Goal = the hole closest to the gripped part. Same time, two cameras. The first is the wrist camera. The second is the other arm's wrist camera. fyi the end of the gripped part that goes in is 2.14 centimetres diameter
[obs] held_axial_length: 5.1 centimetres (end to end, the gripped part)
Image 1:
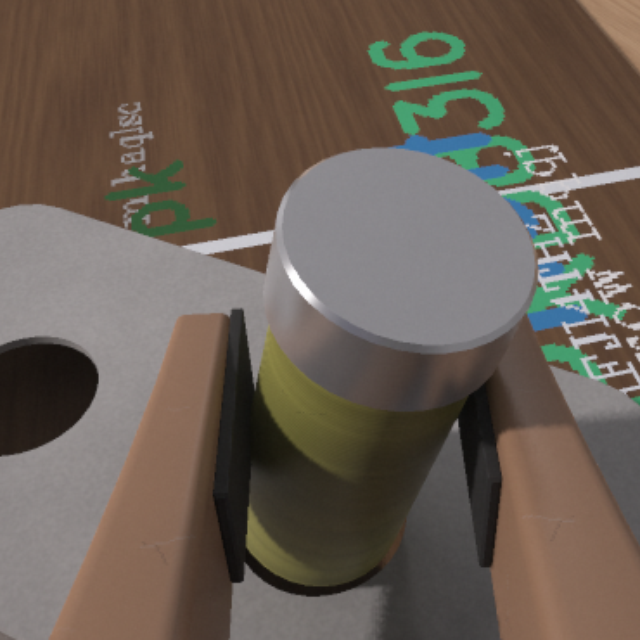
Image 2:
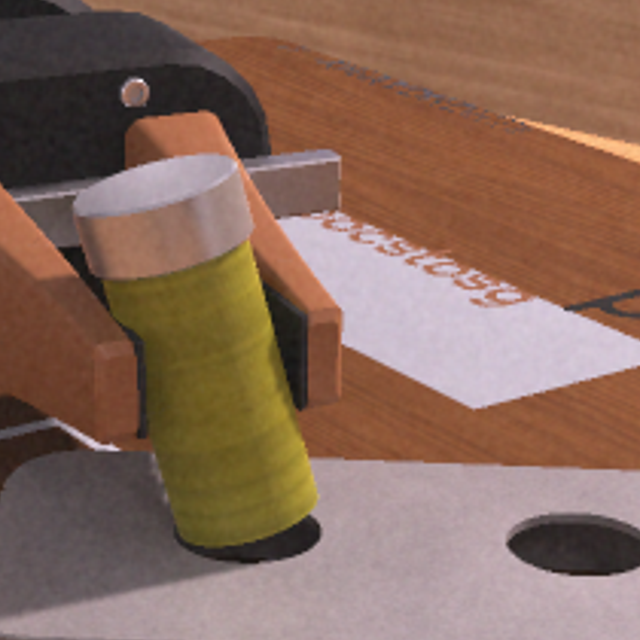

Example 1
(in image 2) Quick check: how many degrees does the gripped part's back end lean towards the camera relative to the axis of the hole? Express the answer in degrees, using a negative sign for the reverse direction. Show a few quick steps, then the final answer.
If it were straight, the gripped part would be seen about 65° from end-on
It's seen about 67° from end-on
Its back end leans 67 - 65 = 2° away from the camera, so its lower end points towards the camera
Answer: -2
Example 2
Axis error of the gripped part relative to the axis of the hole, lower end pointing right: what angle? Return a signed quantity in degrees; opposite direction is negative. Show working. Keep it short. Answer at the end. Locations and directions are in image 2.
Lower end at [248, 512]
50 mm back along its center line: [155, 191]
If it were straight, that would be at [249, 183]
The difference has a component of 93.9 px left
At about 7.26 px/mm, that's 93.9 / 7.26 = 12.9 mm
Its back end leans asin(12.9 / 50) = 15° that way, so its lower end points right
Answer: 15
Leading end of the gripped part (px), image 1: [318, 502]
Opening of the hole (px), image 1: [320, 514]
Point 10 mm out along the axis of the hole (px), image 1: [314, 469]
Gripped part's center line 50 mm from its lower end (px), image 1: [407, 247]
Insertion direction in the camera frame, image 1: [0.01, 0.76, 0.65]
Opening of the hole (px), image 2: [247, 530]
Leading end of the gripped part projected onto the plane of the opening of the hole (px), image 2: [248, 530]
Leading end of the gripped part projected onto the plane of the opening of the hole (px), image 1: [319, 515]
